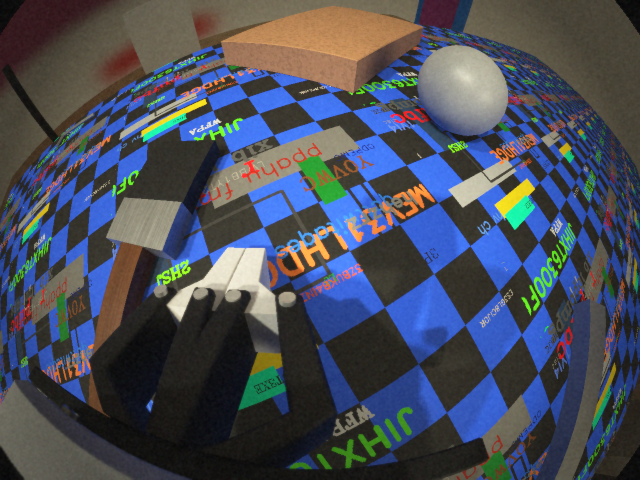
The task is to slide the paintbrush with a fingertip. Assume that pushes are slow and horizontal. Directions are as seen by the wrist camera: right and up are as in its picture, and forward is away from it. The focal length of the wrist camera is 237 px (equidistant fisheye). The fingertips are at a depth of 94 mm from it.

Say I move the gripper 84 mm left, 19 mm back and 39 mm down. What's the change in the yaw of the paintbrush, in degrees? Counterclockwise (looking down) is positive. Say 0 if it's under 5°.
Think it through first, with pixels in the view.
The push goes from (249, 267) to (98, 337).
In the view, it goes mostly left.
The center of mass is at (140, 241).
The push's line passes below the center of mass.
Pushing left, below the center of mass, turns it clockwise.
Answer: -17
